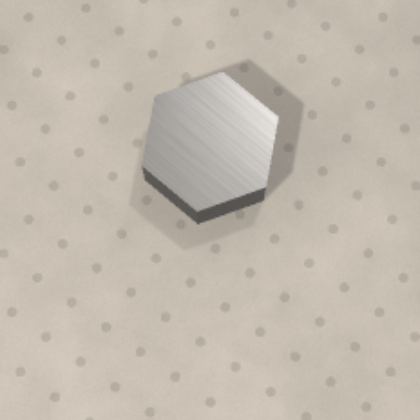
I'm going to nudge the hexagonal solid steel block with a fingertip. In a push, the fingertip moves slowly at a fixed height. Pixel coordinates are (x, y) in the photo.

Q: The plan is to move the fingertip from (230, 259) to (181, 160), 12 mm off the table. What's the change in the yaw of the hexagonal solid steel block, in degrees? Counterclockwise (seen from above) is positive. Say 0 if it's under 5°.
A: -34
